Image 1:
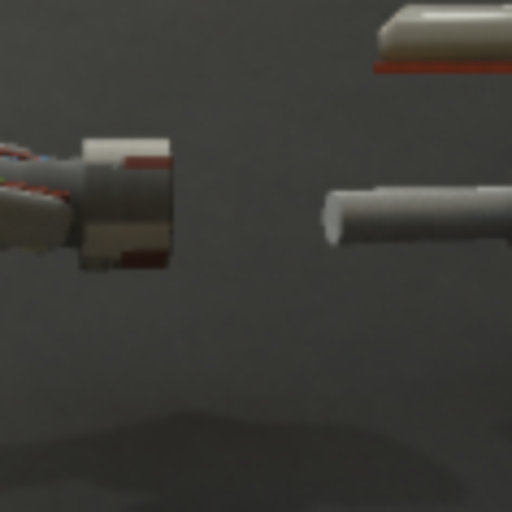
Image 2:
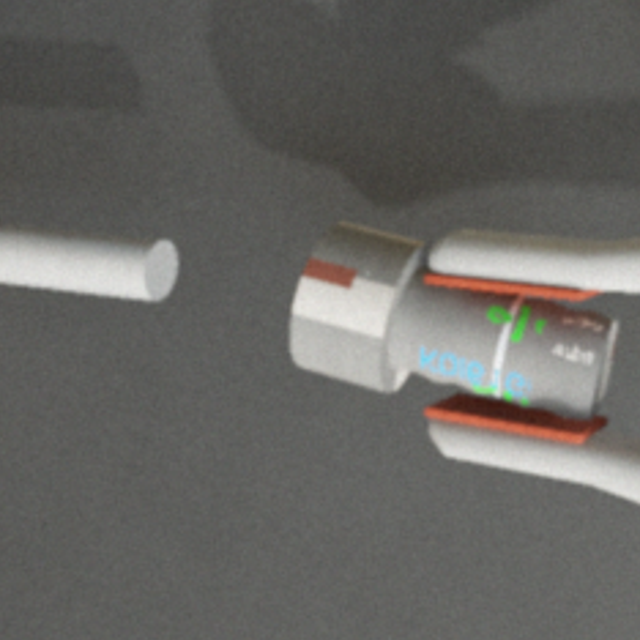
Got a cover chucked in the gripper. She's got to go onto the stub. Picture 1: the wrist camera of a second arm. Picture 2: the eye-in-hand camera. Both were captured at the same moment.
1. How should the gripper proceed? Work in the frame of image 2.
Swing the cover's tail end 8 deg toward the top of the picture and 3 deg nearer to the camera, pivoting on its leading end. Shift the cover 0.5 mm toward the top of the picture and 2.3 mm further from the camera. Then push it straight on.
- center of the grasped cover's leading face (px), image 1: (168, 204)
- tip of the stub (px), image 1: (332, 217)
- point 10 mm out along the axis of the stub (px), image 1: (255, 219)
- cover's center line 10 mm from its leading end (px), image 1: (82, 203)
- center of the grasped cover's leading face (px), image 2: (322, 293)
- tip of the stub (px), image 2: (160, 270)
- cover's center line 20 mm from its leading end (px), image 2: (499, 342)
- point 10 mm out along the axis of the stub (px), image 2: (239, 279)
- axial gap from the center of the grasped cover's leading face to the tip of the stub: 21.1 mm
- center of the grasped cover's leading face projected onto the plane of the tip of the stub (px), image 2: (149, 273)
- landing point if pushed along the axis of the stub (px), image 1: (334, 200)
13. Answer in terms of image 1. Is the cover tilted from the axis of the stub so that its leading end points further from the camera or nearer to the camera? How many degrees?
nearer, 9 deg
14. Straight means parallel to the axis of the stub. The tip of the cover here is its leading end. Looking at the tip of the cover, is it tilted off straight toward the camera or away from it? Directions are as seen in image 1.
Toward
